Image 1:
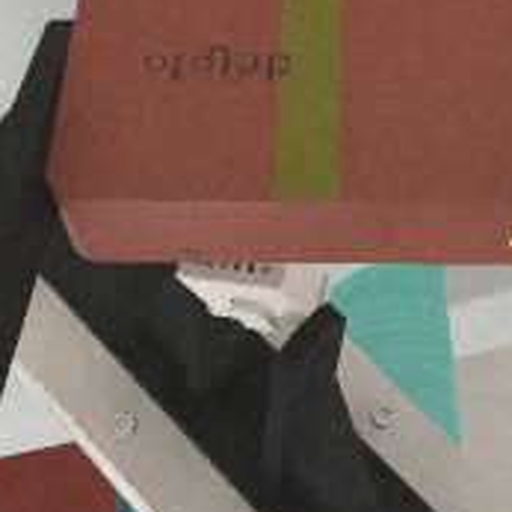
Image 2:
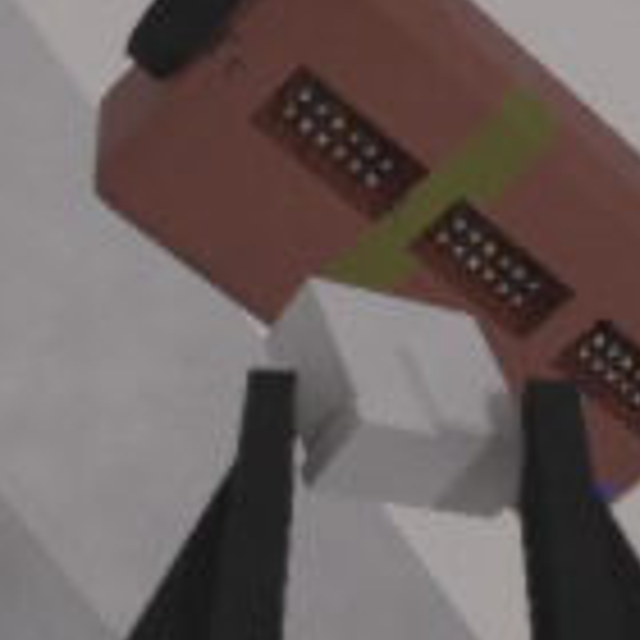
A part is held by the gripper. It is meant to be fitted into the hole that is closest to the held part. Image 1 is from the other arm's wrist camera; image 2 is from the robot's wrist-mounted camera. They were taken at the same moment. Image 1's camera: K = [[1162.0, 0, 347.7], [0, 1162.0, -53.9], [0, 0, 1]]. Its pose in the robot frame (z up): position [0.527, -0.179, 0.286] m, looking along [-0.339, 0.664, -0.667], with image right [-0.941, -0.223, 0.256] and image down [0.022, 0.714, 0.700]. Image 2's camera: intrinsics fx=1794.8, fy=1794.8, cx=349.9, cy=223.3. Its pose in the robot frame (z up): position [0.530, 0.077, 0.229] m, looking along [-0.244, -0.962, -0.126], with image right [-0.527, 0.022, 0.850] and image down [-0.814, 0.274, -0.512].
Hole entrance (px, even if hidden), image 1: (215, 150)
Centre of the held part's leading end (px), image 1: (232, 258)
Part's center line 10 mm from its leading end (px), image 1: (262, 286)
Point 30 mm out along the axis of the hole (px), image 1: (235, 264)
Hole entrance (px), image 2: (340, 146)
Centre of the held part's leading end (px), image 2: (368, 324)
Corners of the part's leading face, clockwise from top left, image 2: (308, 273), (471, 313), (424, 371), (261, 337)
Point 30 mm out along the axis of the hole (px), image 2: (373, 340)
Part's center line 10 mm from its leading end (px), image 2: (412, 427)
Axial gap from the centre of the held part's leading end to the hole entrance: 28.1 mm
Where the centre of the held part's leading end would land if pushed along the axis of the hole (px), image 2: (338, 145)
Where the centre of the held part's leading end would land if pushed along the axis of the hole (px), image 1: (214, 150)
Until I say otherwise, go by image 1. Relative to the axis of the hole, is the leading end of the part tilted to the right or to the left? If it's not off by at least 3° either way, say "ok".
Left
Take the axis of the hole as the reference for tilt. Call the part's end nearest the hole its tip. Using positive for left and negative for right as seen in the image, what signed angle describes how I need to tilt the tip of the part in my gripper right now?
-19°
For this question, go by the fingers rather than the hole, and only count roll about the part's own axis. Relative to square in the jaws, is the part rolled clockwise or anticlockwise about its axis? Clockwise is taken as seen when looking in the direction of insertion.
Clockwise
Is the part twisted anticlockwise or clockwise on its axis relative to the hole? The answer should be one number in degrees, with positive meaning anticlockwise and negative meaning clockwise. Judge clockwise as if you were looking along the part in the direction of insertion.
14
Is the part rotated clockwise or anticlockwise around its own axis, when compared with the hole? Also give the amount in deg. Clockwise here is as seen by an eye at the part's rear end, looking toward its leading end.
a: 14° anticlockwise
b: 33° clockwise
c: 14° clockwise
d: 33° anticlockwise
a
